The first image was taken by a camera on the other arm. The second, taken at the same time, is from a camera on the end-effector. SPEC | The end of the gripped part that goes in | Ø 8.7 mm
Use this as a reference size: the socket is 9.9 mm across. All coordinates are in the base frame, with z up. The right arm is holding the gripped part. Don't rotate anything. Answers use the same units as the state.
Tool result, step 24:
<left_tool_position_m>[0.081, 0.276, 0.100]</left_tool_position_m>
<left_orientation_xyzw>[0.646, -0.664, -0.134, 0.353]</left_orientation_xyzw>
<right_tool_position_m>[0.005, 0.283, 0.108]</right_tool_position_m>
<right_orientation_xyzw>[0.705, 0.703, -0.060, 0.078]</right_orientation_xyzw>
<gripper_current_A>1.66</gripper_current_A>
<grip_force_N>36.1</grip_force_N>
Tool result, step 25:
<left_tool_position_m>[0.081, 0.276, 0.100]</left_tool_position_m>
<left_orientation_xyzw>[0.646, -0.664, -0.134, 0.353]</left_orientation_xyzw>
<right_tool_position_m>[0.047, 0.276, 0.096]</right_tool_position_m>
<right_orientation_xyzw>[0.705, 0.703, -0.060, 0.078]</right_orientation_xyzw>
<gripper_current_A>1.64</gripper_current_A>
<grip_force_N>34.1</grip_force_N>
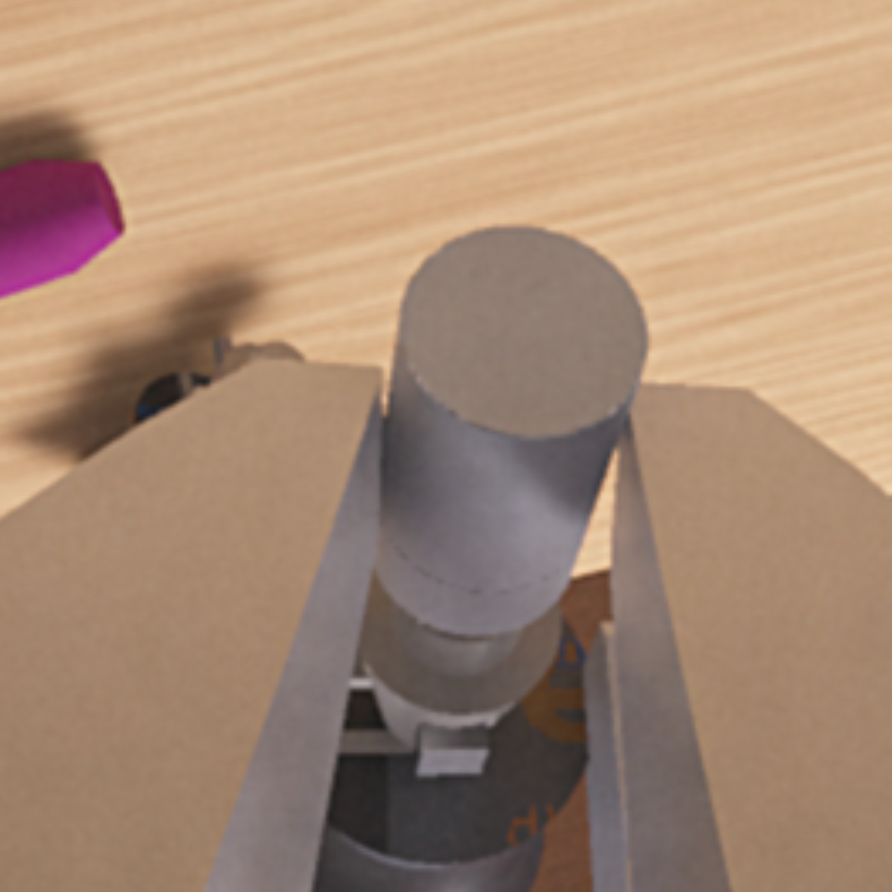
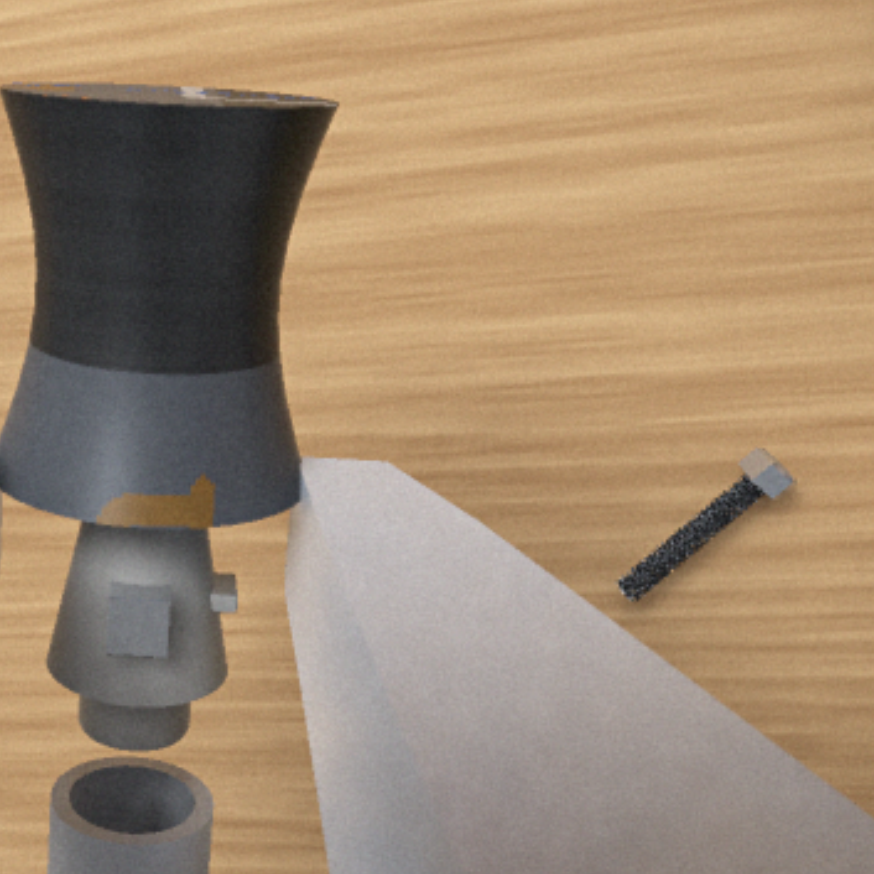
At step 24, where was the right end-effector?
[0.005, 0.283, 0.108]

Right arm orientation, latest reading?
[0.705, 0.703, -0.060, 0.078]

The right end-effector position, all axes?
[0.047, 0.276, 0.096]
